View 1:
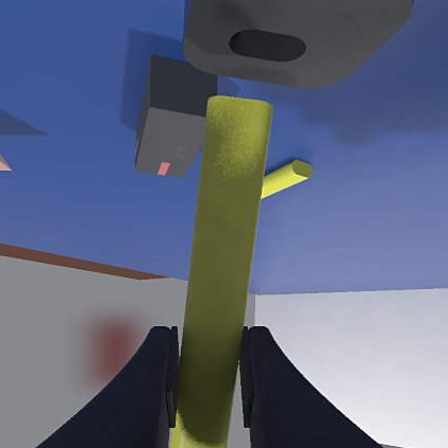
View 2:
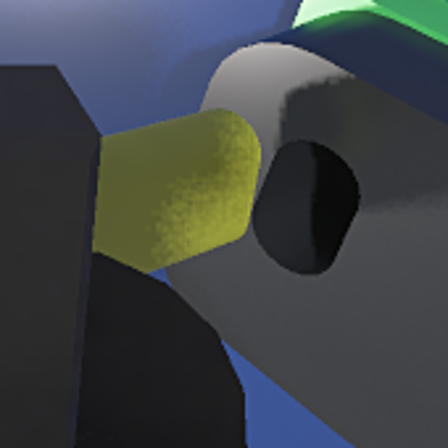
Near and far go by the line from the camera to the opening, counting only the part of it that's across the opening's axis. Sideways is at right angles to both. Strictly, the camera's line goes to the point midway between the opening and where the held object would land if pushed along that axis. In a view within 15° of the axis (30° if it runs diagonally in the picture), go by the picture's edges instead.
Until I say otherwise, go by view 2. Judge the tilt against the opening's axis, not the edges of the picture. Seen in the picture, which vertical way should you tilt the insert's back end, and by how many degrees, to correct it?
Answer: Down, 6°

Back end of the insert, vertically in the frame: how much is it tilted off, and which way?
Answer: 6°, up

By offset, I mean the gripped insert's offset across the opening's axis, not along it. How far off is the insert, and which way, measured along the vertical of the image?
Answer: 8 mm toward the top

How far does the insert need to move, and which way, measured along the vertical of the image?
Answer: 8 mm toward the bottom

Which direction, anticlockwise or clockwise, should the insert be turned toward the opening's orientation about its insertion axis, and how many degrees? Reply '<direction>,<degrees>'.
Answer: clockwise,11
